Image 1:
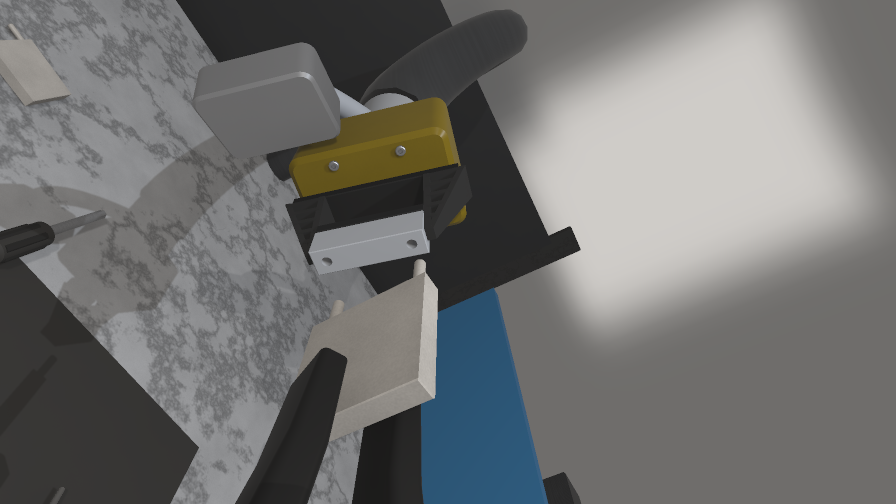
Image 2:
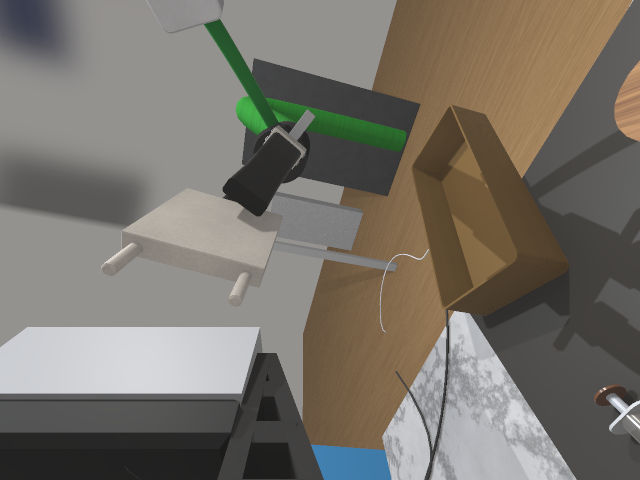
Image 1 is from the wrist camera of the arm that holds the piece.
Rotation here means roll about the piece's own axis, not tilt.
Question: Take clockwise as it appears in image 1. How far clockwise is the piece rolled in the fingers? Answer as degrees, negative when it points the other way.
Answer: +23
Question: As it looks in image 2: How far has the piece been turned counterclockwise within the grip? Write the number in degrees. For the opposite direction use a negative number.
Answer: +23
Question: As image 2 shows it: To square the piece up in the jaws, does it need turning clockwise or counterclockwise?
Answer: clockwise
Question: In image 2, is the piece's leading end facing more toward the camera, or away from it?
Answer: toward
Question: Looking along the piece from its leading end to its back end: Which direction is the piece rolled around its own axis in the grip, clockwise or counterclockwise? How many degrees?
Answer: counterclockwise, 23°
